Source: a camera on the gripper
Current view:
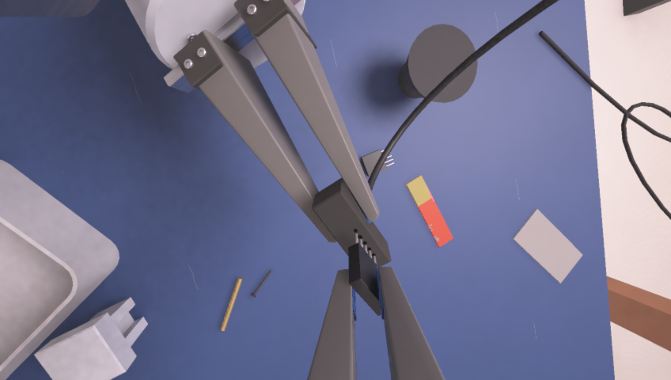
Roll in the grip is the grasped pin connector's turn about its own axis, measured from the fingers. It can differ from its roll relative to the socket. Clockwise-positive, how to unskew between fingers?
+28°
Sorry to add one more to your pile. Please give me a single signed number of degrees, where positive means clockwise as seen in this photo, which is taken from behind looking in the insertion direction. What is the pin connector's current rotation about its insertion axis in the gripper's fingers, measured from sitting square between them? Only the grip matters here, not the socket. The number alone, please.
-28
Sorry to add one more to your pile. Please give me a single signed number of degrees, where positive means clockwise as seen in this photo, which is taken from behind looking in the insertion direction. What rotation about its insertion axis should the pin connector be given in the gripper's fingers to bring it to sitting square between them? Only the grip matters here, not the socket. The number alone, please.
28
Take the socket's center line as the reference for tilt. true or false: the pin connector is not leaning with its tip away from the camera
true
